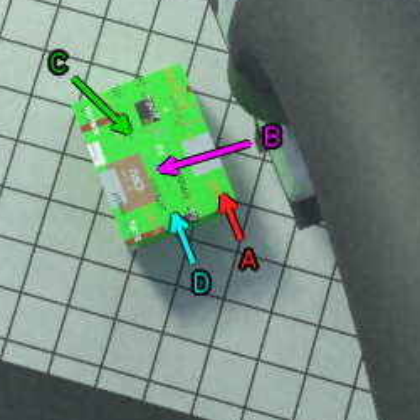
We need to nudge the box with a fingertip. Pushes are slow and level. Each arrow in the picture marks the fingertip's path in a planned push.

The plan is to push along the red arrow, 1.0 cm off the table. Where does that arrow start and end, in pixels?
From (240, 238) to (223, 196)

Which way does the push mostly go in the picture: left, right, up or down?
up

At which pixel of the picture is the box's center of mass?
(154, 158)

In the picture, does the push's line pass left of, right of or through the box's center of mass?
Right of it

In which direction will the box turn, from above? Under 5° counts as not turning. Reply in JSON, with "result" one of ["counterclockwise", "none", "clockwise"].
{"result": "counterclockwise"}
